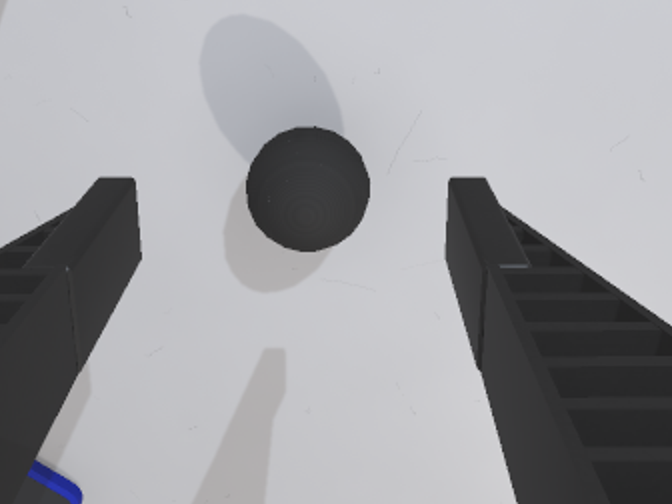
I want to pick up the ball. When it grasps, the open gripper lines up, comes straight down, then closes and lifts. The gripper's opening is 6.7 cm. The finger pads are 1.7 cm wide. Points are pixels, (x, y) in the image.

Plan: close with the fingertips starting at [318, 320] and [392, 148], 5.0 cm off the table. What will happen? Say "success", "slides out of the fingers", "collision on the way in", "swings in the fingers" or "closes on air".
closes on air
